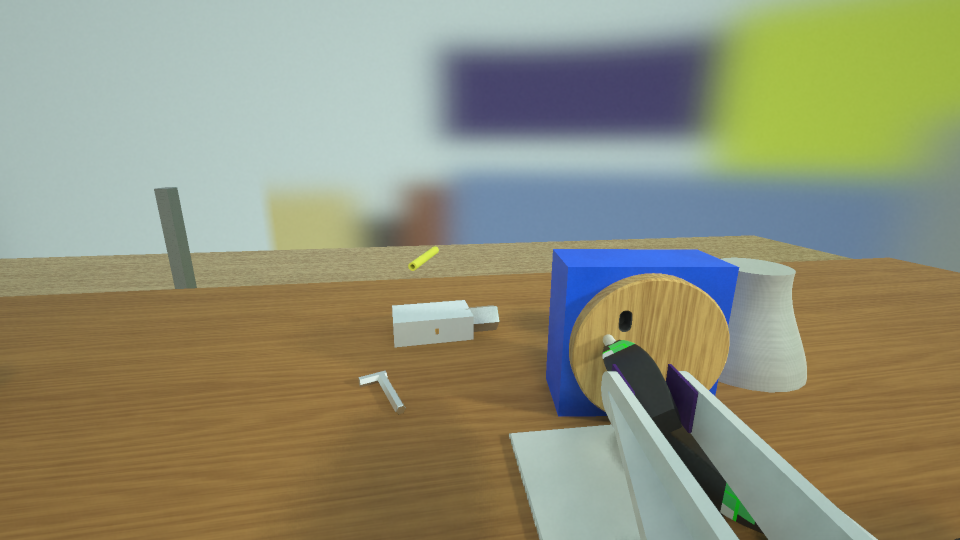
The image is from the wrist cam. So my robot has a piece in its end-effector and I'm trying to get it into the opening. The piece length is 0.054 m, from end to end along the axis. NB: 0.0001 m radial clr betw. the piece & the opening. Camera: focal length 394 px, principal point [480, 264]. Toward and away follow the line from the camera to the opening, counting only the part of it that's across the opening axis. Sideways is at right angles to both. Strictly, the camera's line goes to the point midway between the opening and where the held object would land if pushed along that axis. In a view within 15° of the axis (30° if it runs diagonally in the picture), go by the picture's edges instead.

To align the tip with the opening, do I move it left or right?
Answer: right

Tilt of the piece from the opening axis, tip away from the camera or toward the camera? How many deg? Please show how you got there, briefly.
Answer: If it were straight, the piece would be seen about 32° from end-on
It's seen about 33° from end-on
Its back end leans 33 - 32 = 1° away from the camera, so its tip points toward the camera
Answer: toward, 1°

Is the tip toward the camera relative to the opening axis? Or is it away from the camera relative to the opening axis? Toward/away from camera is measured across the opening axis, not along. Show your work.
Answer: Tip at [609, 342], opening at [625, 321]
Gap along the axis ≈ 0.2 mm
Pushed straight in, it lands at [609, 342]
Its miss has a component of 7.7 px away from the camera
Scale that way ≈ 2.02 px/mm
Offset = 7.7 / 2.02 = 3.8 mm
Answer: away

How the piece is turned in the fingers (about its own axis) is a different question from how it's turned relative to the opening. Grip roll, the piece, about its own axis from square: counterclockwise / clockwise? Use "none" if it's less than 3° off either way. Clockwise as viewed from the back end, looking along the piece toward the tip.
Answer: counterclockwise

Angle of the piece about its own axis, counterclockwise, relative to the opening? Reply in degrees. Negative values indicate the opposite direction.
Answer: 28

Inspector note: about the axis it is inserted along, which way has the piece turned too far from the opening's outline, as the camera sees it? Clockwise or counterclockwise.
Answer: counterclockwise

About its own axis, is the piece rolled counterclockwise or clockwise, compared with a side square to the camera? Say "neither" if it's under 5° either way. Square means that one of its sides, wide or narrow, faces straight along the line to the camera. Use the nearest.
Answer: clockwise
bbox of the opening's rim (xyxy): [619, 311, 631, 331]
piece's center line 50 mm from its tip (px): [661, 415]
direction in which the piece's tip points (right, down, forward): [-0.03, -0.28, 0.96]
